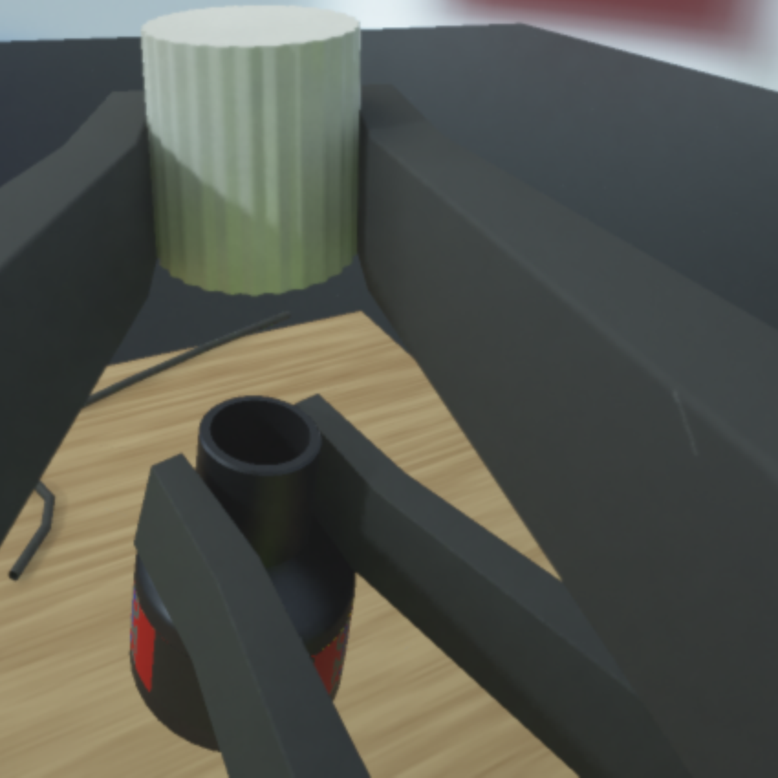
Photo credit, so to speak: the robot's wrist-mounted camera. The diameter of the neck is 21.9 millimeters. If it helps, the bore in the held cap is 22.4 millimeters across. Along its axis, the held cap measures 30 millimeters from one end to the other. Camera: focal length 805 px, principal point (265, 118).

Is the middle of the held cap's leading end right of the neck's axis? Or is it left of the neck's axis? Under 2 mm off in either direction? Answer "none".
Left

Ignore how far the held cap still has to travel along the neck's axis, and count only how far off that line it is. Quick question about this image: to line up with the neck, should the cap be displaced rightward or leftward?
It should be displaced rightward.

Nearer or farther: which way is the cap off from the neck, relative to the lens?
Nearer

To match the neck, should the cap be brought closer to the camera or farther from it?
Farther

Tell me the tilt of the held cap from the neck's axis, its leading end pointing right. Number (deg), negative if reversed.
7

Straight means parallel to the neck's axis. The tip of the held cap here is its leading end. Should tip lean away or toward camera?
toward

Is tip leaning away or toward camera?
away

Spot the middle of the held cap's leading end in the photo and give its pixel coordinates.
(257, 244)

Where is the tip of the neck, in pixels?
(260, 430)

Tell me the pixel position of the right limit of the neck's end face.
(318, 437)

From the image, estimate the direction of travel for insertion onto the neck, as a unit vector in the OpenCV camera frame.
[-0.09, 0.96, 0.26]

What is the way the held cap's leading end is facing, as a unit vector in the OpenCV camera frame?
[0.02, 0.95, 0.30]

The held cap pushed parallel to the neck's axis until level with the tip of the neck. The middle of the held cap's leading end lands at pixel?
(227, 535)
